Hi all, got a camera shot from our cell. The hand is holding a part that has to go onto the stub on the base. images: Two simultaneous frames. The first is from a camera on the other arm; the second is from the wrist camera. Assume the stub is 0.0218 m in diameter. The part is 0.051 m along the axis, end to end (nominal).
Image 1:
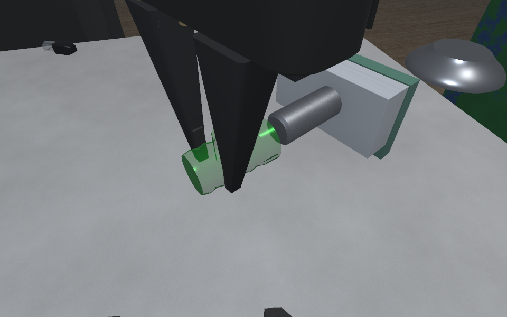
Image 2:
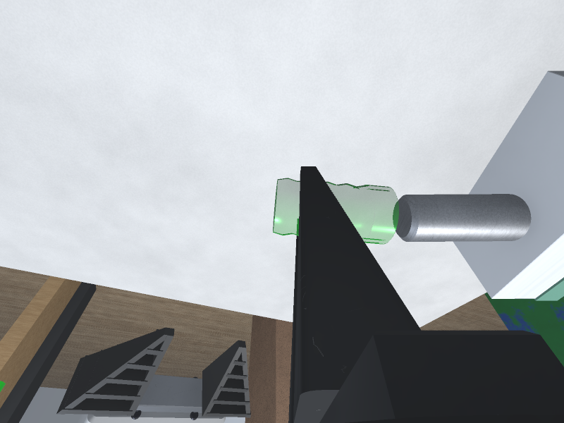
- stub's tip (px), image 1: [276, 130]
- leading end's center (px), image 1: [267, 138]
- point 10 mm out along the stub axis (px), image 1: [264, 137]
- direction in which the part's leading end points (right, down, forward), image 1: [0.82, -0.43, 0.38]
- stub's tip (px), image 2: [401, 218]
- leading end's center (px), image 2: [384, 215]
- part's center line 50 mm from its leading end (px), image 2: [278, 206]
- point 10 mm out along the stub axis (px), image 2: [379, 218]
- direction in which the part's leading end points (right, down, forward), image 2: [1.00, 0.09, 0.05]
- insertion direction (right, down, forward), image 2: [1.00, -0.01, 0.01]
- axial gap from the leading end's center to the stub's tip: 7.3 mm
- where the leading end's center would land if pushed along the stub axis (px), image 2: [399, 215]
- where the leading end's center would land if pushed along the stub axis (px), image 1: [276, 133]
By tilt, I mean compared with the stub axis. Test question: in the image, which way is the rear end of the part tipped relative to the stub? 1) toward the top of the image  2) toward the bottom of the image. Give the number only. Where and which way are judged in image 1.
1
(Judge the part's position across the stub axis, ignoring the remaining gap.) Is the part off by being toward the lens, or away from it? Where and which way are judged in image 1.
Away from the lens, 1.5 mm.
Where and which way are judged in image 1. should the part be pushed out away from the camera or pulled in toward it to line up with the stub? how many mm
pulled in toward the camera, 1.5 mm
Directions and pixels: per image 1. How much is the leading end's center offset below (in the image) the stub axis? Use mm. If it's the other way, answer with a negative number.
1.4
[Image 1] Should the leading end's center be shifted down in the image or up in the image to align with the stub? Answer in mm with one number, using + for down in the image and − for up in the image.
-1.4
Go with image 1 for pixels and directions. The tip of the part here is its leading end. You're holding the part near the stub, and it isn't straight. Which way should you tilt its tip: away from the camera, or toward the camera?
away
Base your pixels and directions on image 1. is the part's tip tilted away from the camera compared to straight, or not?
no
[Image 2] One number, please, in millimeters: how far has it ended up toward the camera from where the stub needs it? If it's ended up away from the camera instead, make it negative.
-1.5 mm
